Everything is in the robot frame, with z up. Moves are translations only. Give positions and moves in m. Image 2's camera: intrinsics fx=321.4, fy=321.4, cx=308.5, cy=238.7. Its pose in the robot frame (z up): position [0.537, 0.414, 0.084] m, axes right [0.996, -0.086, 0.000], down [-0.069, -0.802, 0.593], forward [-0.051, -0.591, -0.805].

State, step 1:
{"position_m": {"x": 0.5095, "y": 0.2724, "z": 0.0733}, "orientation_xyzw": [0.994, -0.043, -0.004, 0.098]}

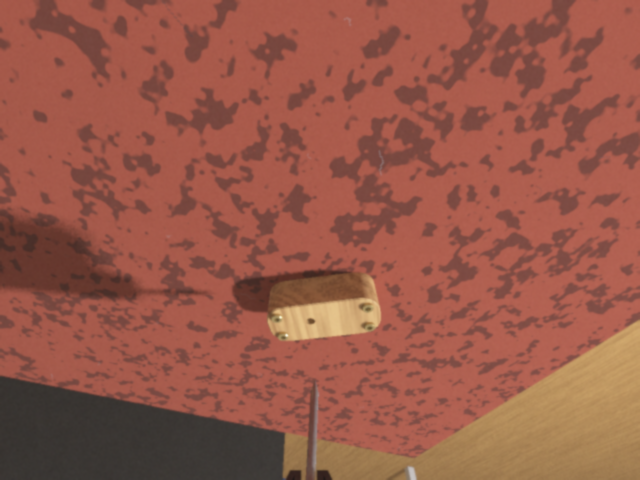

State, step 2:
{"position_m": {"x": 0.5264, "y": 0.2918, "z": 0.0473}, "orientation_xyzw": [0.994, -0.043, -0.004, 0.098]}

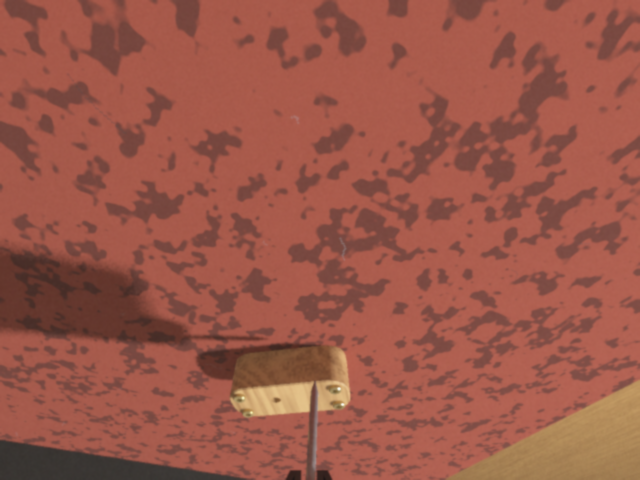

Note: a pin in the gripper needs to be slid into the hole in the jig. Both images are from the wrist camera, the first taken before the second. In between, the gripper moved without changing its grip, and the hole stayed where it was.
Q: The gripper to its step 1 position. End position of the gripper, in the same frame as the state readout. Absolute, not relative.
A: {"x": 0.5095, "y": 0.2724, "z": 0.0733}
